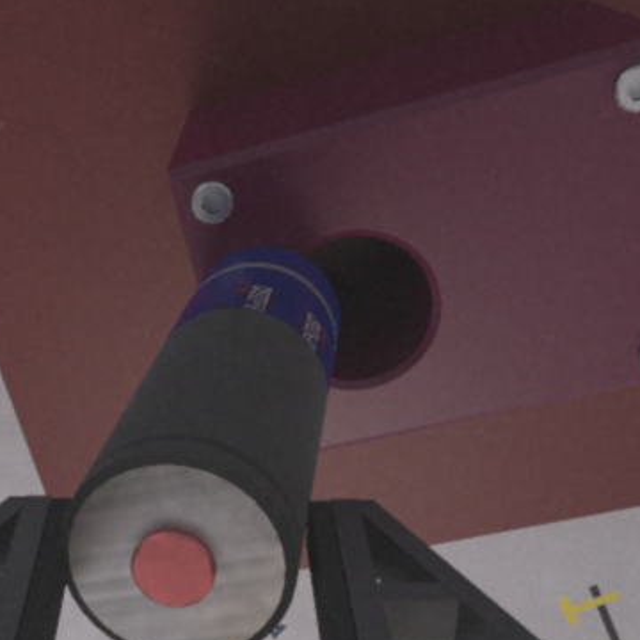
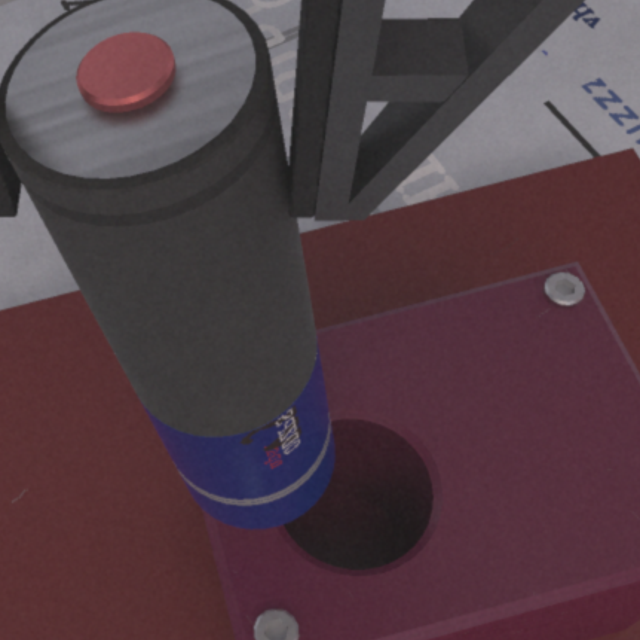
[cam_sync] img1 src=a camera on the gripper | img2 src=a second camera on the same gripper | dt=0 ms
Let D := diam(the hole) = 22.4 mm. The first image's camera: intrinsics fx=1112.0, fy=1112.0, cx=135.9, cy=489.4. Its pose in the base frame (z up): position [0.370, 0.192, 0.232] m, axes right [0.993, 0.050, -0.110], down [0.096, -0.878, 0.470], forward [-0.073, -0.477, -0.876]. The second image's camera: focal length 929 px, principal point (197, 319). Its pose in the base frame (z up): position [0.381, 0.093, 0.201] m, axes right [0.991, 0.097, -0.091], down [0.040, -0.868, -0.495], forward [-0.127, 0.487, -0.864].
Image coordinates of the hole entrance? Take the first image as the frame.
(355, 312)

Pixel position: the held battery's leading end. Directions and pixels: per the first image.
(264, 319)

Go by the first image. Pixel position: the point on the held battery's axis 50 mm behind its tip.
(210, 467)

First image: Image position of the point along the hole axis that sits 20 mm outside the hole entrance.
(364, 363)

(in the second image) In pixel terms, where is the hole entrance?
(353, 488)

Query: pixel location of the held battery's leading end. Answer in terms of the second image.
(257, 455)

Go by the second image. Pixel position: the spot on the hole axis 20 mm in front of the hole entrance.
(362, 433)

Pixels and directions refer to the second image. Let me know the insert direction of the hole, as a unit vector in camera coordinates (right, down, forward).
[0.09, 0.49, 0.86]

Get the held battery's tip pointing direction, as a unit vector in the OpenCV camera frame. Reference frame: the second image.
[0.19, 0.52, 0.83]

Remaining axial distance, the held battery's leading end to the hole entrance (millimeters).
8.4 mm

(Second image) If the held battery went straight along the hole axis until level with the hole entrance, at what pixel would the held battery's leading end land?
(259, 477)

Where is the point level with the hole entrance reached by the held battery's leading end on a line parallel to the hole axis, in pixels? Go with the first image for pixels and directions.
(264, 299)

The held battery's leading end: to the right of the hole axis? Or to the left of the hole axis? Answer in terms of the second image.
left

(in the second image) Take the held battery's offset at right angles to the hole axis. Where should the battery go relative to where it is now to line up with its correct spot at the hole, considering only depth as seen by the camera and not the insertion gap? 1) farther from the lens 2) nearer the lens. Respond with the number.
2

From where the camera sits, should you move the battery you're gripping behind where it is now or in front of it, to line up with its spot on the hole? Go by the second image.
In front

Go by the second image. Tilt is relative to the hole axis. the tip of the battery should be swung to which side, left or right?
left

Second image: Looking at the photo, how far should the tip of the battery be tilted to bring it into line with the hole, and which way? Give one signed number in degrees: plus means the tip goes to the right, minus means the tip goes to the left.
-6°

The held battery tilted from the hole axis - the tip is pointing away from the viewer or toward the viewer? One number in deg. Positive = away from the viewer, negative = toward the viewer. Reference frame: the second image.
-1

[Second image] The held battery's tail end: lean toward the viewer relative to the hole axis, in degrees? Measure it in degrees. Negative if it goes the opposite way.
-1
